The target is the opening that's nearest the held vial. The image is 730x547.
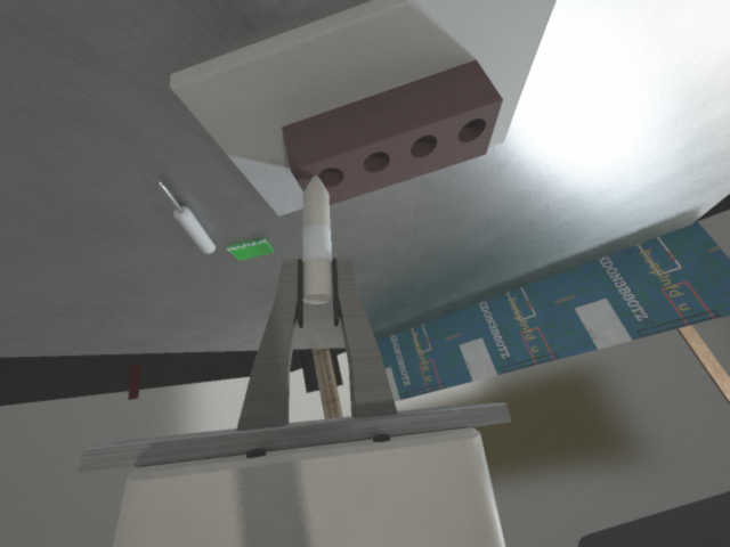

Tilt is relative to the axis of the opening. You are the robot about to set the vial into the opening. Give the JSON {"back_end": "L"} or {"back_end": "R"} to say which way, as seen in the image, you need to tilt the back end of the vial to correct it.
{"back_end": "R"}
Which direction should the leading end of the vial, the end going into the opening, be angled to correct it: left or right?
left
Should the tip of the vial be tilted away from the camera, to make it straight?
No
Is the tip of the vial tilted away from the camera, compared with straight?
Yes
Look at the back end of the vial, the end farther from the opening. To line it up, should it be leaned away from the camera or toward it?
Away
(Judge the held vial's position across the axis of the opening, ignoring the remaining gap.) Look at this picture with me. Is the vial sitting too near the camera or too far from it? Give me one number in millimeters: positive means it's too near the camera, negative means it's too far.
+3 mm
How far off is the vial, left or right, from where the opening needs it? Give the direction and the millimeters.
7 mm left
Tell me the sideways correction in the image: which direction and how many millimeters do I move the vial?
Right, 7 mm
